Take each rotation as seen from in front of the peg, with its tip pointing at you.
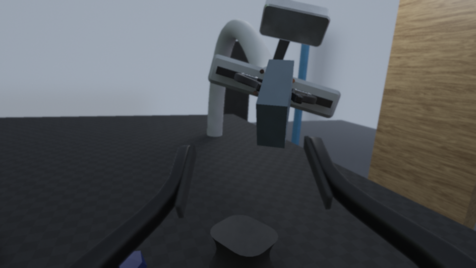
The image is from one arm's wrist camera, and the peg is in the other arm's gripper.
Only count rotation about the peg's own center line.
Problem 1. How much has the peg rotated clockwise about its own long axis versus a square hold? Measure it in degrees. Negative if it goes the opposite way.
-16
